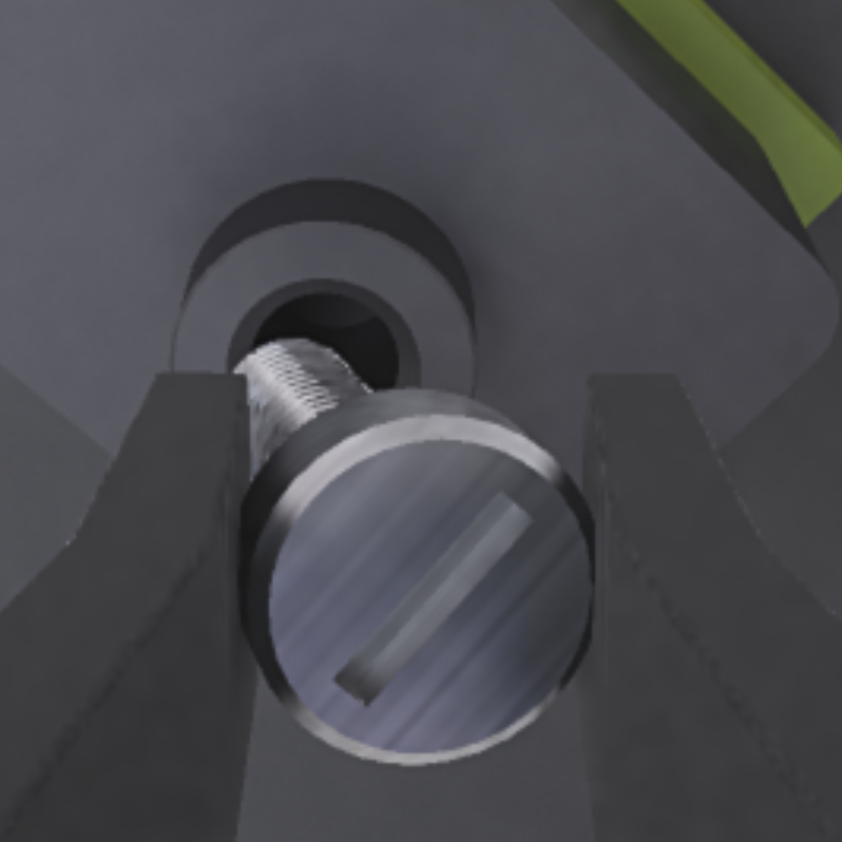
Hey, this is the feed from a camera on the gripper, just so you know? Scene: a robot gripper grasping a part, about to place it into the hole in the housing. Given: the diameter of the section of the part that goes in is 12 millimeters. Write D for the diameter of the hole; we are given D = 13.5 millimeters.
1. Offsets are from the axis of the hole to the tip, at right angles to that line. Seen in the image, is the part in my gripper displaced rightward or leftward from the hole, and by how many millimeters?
Leftward, 2.6 mm

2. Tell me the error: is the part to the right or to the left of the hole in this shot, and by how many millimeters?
To the left, 2.6 millimeters

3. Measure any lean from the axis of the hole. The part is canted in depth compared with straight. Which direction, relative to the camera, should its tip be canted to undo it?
Toward the camera

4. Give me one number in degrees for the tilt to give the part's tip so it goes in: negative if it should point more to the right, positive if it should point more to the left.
-12°

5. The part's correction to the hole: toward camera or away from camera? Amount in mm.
Away from camera, 1.8 mm.
